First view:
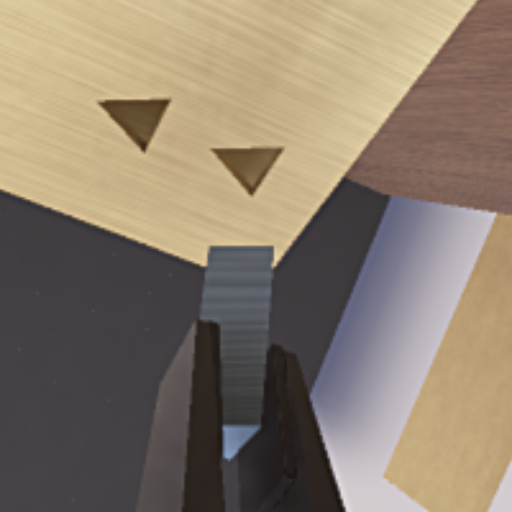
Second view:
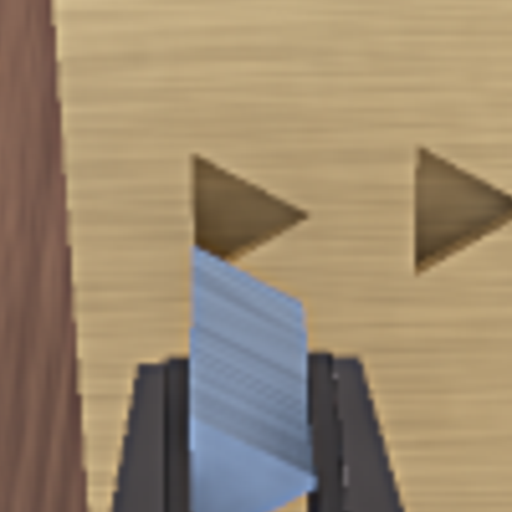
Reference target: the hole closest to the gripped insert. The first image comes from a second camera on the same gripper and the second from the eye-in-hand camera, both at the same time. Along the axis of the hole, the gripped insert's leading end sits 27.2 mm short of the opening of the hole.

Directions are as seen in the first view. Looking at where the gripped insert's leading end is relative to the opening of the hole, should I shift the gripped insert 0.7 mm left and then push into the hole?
Yes. It's already straight, so go ahead.

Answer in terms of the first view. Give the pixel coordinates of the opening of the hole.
(248, 165)

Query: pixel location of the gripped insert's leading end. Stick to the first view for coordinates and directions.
(242, 259)

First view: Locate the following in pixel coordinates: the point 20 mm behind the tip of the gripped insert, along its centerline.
(235, 338)

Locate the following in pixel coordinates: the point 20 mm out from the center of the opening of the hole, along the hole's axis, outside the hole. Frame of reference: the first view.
(241, 232)

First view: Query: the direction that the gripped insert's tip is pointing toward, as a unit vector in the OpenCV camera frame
[0.09, -0.83, 0.54]

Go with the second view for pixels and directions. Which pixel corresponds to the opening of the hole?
(233, 218)

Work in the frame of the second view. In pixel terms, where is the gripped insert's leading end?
(230, 304)

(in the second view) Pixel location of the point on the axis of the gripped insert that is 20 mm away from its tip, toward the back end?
(232, 380)

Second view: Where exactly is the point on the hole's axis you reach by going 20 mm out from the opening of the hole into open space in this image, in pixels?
(235, 278)

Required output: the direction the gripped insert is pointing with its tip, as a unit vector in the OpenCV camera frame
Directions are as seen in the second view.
[0.00, -0.48, 0.88]

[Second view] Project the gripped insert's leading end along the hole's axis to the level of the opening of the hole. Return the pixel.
(227, 219)

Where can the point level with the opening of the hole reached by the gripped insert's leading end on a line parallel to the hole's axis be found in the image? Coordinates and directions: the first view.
(252, 165)
